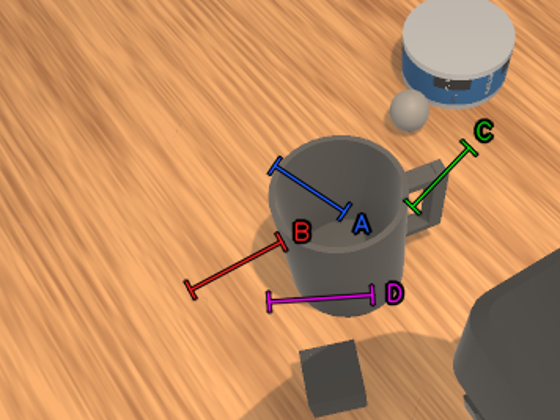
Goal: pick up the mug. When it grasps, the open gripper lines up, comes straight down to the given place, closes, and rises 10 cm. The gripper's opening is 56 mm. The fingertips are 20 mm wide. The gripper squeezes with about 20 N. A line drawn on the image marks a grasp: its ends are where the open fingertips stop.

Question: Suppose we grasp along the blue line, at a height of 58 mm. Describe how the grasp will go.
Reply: It's held firmly, and lifts cleanly.
